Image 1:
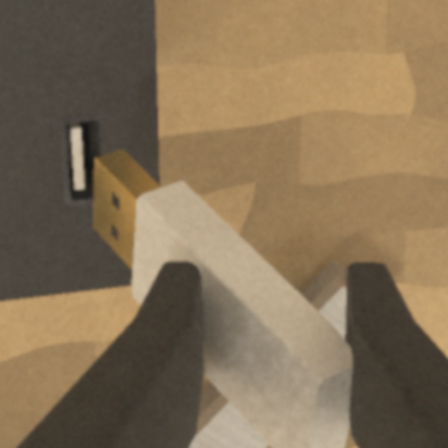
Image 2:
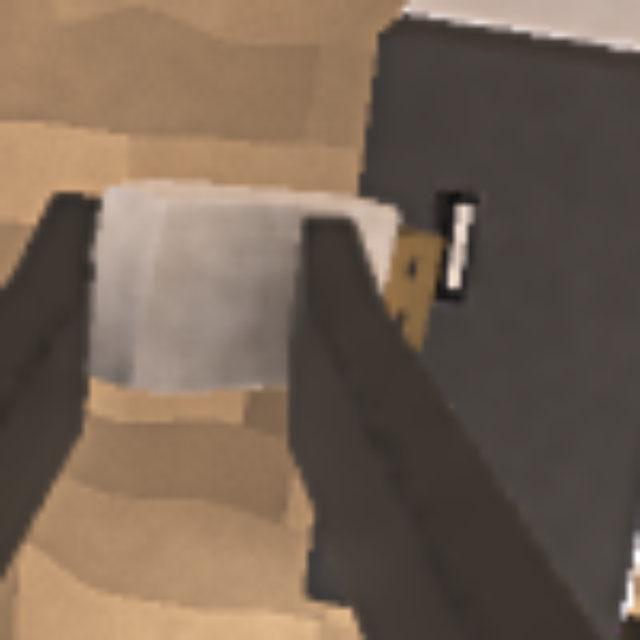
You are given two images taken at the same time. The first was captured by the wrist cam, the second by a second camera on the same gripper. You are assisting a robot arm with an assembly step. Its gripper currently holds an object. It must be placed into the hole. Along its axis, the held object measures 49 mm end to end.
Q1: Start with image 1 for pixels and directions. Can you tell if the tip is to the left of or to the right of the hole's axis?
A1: Right

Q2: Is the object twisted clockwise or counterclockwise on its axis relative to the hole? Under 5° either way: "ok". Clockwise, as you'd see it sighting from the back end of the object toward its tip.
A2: ok

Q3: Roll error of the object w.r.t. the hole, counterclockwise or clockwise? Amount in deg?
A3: 0°

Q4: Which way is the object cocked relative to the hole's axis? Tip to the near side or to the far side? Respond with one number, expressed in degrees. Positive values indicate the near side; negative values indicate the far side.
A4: 18

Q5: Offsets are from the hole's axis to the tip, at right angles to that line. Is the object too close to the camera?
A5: Yes.

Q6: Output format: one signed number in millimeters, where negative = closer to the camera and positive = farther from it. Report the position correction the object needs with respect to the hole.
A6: 1.1

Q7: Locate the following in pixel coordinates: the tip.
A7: (107, 188)

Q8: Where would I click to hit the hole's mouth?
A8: (84, 161)

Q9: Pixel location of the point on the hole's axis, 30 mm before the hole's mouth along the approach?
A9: (122, 263)

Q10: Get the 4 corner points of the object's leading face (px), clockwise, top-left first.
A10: (93, 157), (122, 147), (119, 217), (91, 227)

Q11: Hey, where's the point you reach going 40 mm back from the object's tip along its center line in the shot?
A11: (284, 371)

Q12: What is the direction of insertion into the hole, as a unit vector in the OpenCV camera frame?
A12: [-0.27, -0.53, 0.80]

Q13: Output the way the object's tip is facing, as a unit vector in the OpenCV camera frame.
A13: [-0.60, -0.60, 0.53]

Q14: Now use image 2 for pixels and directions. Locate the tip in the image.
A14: (415, 289)

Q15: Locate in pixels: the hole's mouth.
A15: (449, 247)

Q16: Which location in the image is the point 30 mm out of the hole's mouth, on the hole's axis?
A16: (394, 329)

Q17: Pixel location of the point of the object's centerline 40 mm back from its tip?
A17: (183, 287)

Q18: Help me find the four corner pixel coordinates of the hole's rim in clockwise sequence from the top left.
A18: (436, 188), (479, 196), (462, 304), (420, 296)

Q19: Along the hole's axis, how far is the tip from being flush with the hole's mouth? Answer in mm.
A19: 12.2 mm

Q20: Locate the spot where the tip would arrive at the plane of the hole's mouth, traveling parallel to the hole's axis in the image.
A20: (436, 257)

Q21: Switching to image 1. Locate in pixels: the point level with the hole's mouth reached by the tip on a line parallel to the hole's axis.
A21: (92, 151)

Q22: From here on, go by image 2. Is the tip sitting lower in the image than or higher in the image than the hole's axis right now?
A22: Lower
